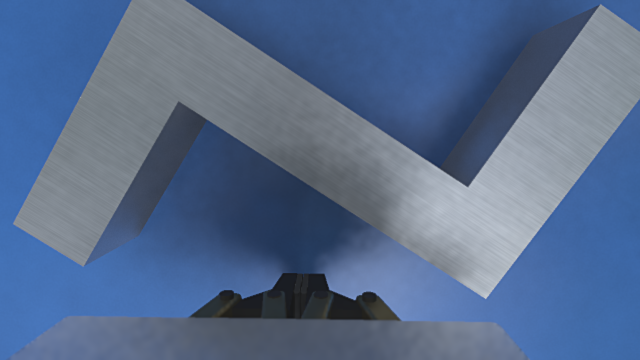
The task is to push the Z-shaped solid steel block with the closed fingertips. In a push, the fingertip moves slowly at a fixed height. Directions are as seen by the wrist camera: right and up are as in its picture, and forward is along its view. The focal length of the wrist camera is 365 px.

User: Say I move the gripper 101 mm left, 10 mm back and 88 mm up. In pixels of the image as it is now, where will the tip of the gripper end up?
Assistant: (20, 54)

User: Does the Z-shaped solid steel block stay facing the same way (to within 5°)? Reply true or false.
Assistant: false

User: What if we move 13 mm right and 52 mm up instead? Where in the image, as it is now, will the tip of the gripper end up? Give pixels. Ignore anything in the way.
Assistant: (337, 156)

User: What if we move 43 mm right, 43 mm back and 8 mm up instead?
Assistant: (457, 312)
